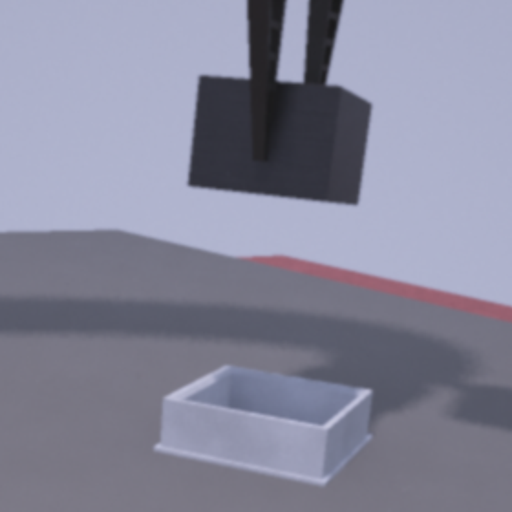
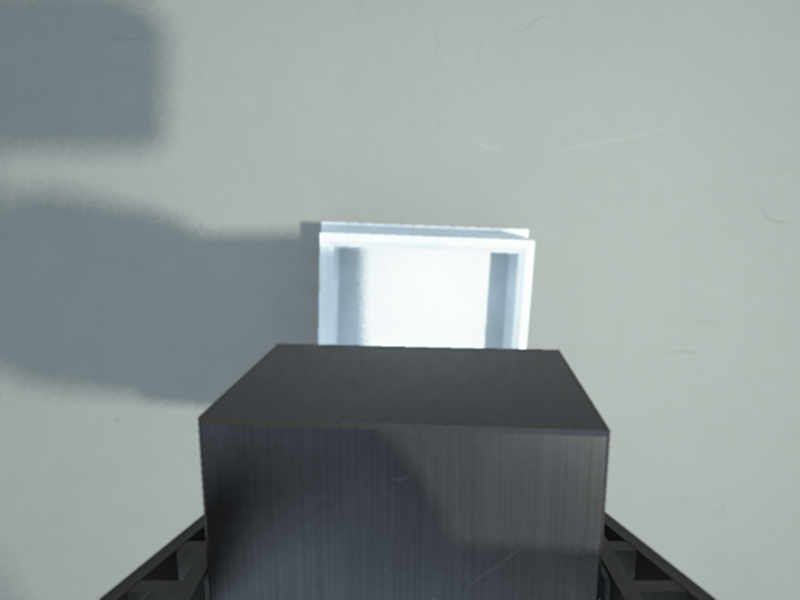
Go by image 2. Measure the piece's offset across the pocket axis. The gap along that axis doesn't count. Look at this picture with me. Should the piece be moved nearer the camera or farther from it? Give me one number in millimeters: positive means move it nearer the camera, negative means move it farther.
+7 mm

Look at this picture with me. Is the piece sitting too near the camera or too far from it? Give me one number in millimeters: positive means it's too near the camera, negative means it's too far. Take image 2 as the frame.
-7 mm

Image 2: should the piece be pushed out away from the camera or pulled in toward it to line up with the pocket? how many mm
pulled in toward the camera, 7 mm

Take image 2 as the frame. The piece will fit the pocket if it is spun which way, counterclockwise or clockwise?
clockwise

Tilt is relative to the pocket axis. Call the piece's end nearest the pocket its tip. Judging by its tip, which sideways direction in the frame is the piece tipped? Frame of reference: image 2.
Right

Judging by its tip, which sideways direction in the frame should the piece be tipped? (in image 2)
Left

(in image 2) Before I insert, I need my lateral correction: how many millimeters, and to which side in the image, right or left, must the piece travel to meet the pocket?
5 mm, right

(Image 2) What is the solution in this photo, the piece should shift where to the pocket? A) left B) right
B

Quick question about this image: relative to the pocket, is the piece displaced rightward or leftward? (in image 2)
It's displaced leftward.
